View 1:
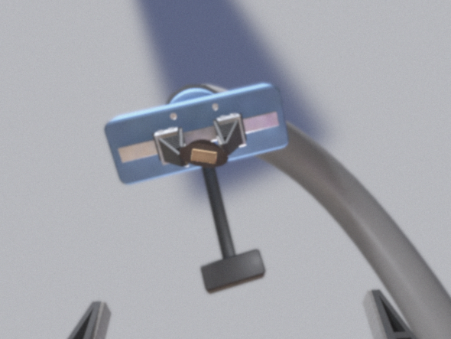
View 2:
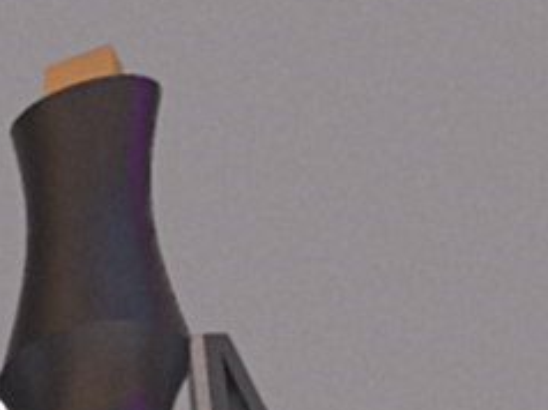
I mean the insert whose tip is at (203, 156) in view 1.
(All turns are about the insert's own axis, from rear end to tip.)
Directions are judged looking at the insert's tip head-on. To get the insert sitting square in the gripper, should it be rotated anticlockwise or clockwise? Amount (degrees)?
anticlockwise, 22°
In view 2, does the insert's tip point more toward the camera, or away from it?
away
